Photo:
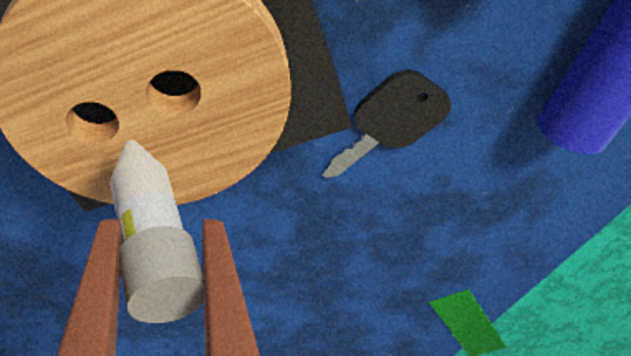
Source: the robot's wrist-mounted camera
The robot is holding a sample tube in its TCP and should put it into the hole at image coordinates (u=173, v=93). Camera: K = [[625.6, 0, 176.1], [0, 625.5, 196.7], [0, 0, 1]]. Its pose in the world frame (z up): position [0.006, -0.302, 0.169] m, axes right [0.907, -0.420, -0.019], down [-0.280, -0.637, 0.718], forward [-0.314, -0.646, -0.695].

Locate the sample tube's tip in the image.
[130, 144]
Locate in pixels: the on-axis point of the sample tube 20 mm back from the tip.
[145, 208]
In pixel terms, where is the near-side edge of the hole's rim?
[176, 70]
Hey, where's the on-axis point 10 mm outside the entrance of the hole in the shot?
[172, 119]
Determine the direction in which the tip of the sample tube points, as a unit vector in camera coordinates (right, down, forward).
[-0.21, -0.73, 0.65]
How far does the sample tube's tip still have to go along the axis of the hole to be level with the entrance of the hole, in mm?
12.0 mm
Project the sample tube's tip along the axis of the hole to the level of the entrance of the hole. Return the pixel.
[134, 112]
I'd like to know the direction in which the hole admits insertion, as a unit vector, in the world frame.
[0.00, 0.00, -1.00]
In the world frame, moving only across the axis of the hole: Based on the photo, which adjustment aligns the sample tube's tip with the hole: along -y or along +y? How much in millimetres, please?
1.4 mm +y
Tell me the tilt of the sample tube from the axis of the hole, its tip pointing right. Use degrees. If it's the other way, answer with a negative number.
-13
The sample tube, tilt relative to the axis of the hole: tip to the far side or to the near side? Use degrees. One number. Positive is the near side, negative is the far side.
+1
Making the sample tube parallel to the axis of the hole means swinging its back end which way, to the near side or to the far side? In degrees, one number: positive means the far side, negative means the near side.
-1
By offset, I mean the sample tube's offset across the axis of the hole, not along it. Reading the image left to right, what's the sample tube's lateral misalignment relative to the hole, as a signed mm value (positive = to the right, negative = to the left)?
-9.3 mm
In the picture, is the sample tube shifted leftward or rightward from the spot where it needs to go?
It's shifted leftward.
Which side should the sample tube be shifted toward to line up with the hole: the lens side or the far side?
the lens side
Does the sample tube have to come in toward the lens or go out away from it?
in
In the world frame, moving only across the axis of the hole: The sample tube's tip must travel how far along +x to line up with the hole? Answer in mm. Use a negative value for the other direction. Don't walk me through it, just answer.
+11.5
